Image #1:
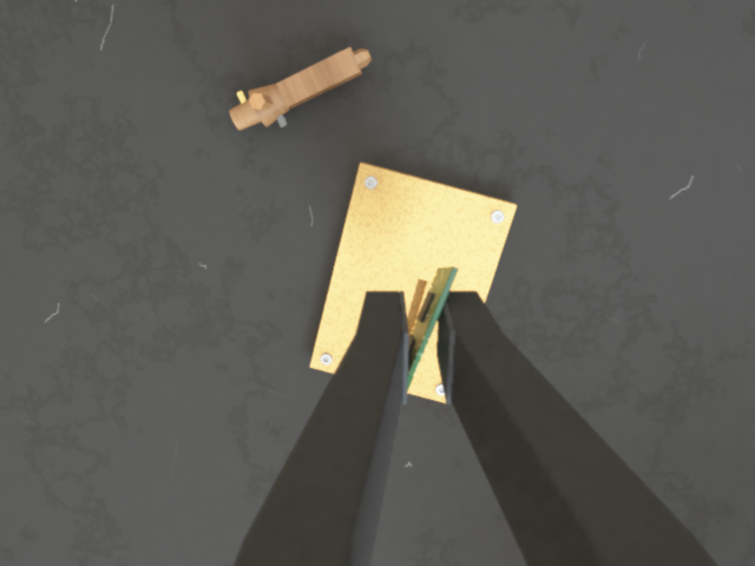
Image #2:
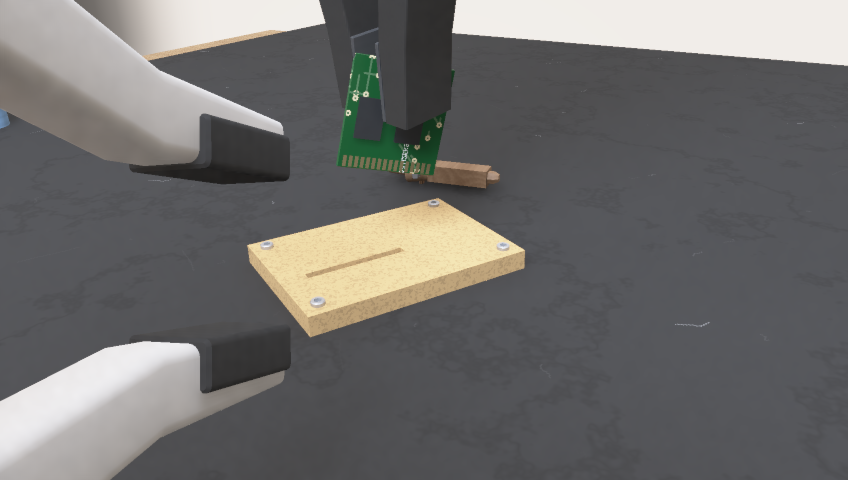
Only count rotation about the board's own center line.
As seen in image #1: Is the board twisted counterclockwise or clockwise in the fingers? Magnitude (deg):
clockwise, 22.4°

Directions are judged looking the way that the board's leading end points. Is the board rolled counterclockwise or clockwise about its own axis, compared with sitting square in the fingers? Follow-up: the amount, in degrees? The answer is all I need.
clockwise, 22.4°

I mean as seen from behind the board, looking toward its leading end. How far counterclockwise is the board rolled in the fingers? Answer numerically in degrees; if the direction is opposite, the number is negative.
-22.4
